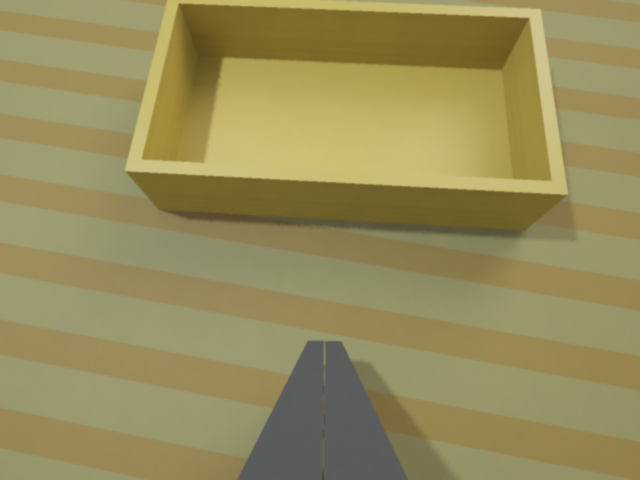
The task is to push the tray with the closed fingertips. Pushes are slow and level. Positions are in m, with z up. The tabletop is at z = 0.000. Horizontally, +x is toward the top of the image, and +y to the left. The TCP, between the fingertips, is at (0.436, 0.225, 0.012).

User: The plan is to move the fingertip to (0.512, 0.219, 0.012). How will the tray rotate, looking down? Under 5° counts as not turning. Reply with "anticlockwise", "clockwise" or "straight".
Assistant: straight
